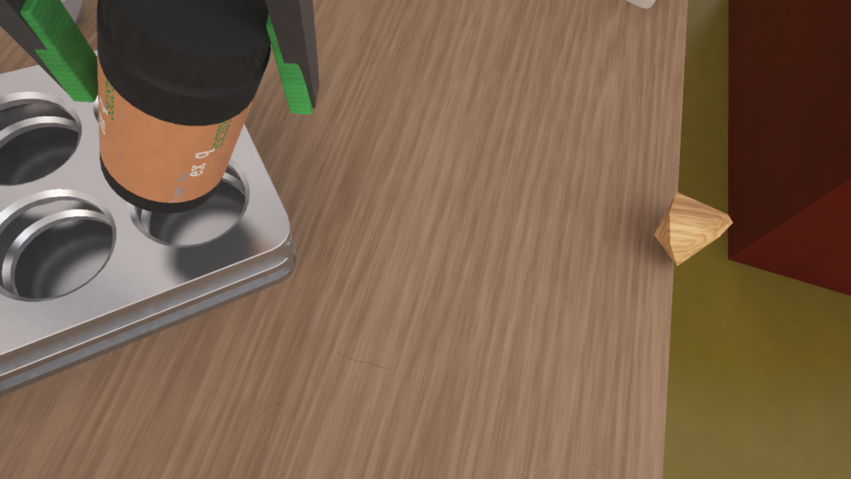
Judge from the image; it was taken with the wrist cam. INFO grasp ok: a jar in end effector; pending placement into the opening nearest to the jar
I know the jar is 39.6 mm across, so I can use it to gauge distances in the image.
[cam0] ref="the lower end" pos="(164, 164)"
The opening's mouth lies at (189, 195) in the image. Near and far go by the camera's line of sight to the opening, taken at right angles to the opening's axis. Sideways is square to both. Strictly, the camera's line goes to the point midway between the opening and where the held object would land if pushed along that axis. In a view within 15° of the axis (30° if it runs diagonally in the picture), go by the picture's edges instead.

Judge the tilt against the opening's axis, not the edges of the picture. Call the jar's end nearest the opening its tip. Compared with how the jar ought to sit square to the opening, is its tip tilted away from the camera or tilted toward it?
Away from the camera
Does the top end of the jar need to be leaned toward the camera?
No
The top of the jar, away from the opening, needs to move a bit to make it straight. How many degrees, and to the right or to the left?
15.4° to the left
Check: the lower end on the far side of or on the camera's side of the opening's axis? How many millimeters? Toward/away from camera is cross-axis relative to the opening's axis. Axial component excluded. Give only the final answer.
Camera's side, 5.5 mm
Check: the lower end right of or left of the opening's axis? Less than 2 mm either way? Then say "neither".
Left
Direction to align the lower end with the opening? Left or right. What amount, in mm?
Right, 3.4 mm
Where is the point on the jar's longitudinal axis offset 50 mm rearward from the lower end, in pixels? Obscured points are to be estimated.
(179, 84)
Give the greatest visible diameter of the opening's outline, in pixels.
113 px
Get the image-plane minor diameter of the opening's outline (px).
90 px
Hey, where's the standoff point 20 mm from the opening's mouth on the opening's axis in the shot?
(177, 168)
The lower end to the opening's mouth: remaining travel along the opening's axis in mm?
32.5 mm
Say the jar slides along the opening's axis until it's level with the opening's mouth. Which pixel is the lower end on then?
(186, 208)
